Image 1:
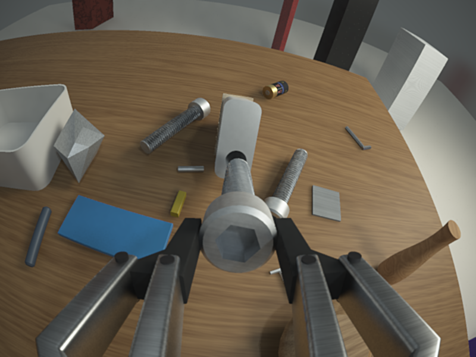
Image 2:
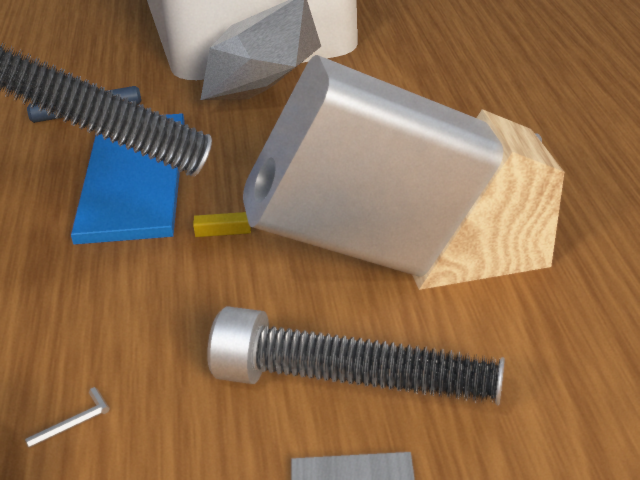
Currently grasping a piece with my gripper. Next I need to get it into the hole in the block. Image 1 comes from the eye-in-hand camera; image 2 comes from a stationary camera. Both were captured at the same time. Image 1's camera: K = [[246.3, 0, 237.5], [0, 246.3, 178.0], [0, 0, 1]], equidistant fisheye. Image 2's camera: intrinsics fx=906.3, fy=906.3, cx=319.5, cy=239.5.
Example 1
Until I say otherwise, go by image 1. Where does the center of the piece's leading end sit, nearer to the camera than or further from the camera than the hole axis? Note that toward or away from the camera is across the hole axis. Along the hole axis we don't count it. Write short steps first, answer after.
Image 1: tip at [237, 169], hole at [235, 161]
Image 2: tip at [201, 156], hole at [264, 180]
Let g be the gap along the axis, d the offset away from image 1's camera, and s the offset to the right in image 1
s ≈ 0.3 mm
In image 1 it looks 7.5 mm out along the axis: 0.29 g + 0.96 d = 7.5
In image 2 it looks 28.3 mm out along the axis: 0.94 g + 0.05 d - 0.35 s = 28.3
Solving: g = 30.3 mm, d = -1.3 mm
Answer: nearer

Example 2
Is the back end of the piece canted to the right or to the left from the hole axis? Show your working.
Tip at [237, 169]
50 mm back along its center line: [237, 188]
If it were straight, that would be at [242, 194]
The difference has a component of 3.6 px to the left
At about 1.55 px/mm, that's 3.6 / 1.55 = 2.3 mm
Its back end leans asin(2.3 / 50) = 3° that way, so its tip points to the right
Answer: left

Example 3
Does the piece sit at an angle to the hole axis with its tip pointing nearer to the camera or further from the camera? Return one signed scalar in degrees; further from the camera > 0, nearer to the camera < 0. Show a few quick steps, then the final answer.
Tip at [237, 169]
50 mm back along its center line: [237, 188]
If it were straight, that would be at [242, 194]
The difference has a component of 6.7 px nearer to the camera
At about 1.41 px/mm, that's 6.7 / 1.41 = 4.8 mm
Its back end leans asin(4.8 / 50) = 6° that way, so its tip points further from the camera
Answer: 6
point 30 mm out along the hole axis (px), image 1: [237, 171]
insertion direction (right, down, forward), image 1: [-0.06, -0.35, 0.93]
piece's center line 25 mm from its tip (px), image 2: [147, 132]
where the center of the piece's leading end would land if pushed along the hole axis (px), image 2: [266, 177]
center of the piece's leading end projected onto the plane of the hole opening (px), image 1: [235, 159]
